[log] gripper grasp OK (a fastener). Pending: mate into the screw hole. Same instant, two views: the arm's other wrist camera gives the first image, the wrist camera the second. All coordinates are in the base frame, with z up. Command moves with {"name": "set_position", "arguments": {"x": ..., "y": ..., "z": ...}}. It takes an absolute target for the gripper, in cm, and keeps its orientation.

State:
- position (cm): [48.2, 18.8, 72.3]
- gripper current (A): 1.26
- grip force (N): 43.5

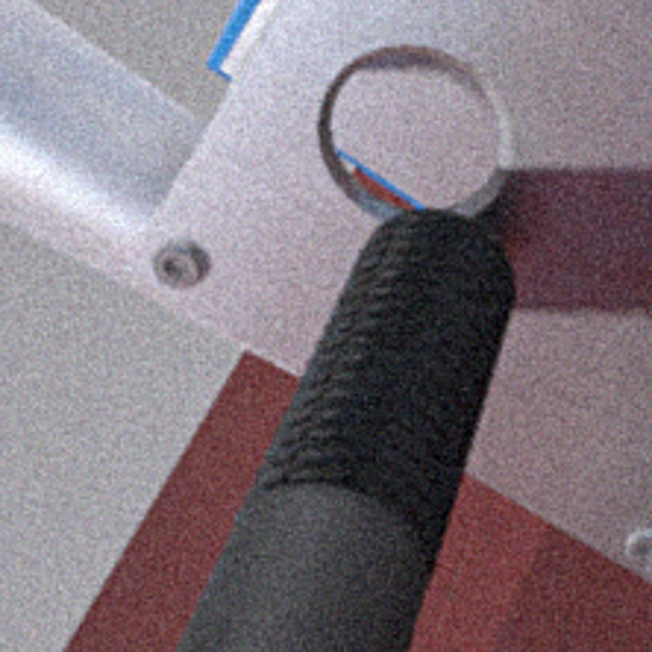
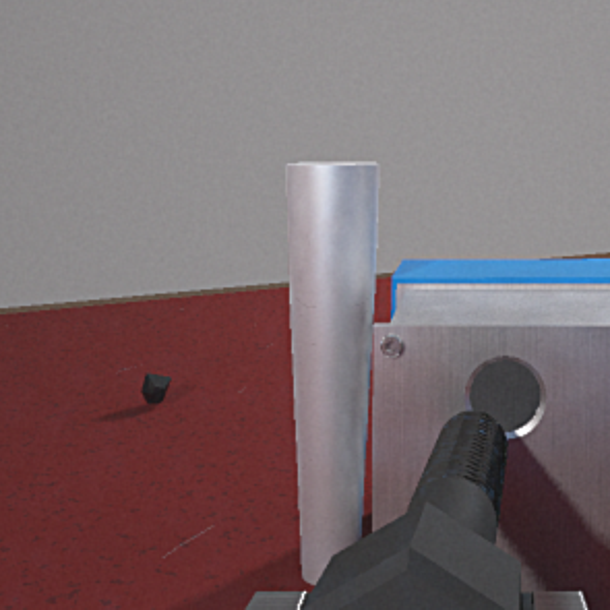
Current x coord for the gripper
48.2 cm
